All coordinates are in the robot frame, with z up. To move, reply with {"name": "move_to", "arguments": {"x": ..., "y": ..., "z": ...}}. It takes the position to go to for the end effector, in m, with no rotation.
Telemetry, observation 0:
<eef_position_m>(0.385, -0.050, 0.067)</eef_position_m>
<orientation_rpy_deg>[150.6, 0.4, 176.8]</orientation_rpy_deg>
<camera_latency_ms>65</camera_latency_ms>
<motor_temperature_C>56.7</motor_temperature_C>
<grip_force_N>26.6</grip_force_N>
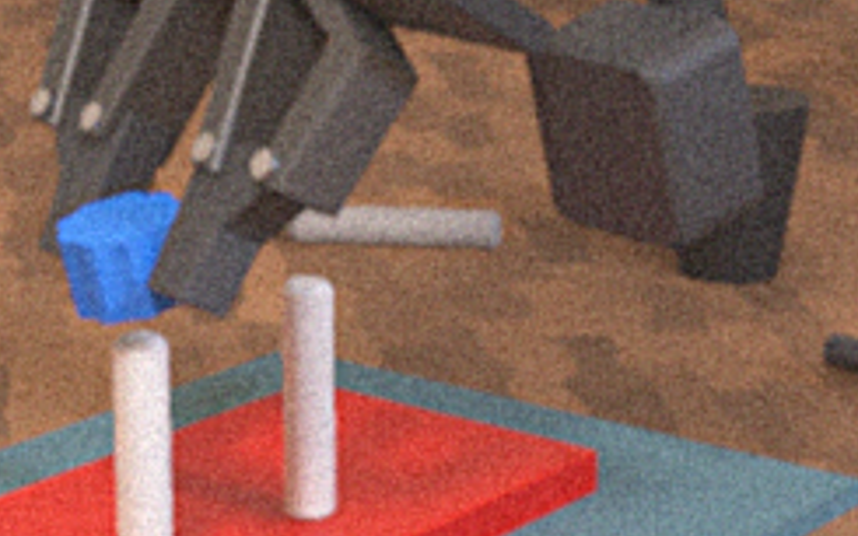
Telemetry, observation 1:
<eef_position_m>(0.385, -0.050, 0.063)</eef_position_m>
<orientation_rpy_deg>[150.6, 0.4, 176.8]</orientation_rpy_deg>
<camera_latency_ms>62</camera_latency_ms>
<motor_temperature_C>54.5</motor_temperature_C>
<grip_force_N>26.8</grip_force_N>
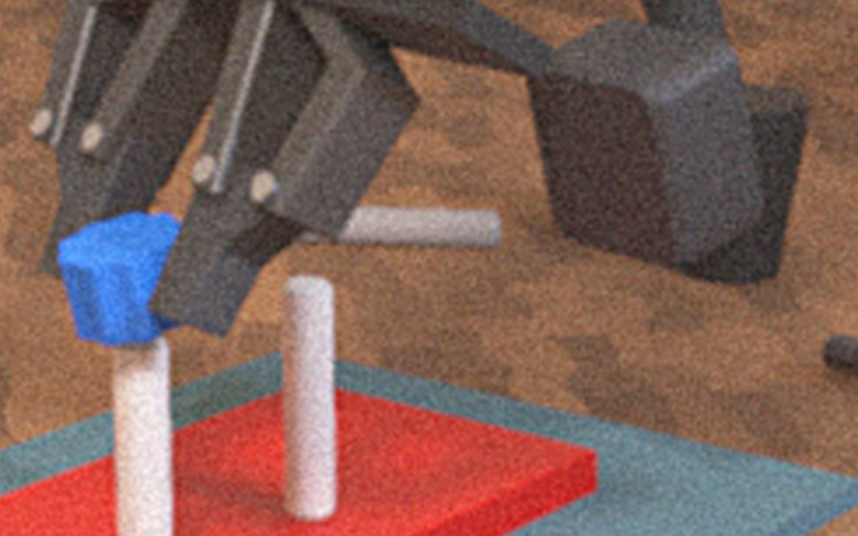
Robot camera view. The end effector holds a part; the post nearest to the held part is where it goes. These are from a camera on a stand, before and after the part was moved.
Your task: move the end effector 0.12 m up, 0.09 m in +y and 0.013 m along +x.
{"name": "move_to", "arguments": {"x": 0.398, "y": 0.040, "z": 0.183}}
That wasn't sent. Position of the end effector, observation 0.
(0.385, -0.050, 0.067)
